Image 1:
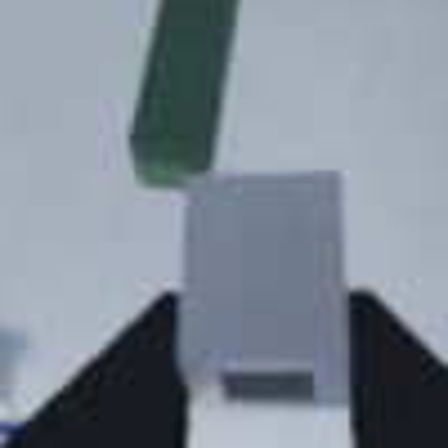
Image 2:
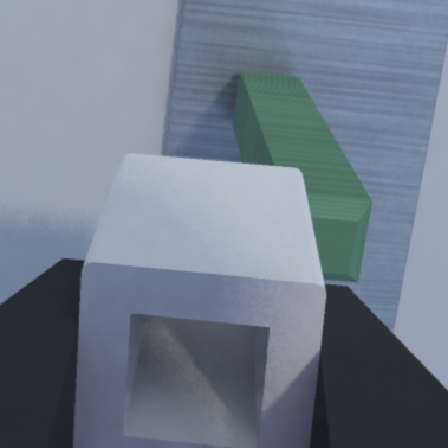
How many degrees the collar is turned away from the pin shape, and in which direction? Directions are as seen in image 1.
3° counterclockwise
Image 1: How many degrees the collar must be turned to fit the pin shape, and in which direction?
3° clockwise
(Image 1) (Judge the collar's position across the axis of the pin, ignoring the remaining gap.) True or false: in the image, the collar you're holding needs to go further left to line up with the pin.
True
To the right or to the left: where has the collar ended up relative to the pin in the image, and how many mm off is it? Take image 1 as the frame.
To the right, 12.2 mm
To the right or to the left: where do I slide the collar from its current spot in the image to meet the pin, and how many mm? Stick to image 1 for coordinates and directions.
To the left, 12.2 mm
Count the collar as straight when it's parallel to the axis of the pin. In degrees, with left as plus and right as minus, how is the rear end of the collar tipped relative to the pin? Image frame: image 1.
-5°
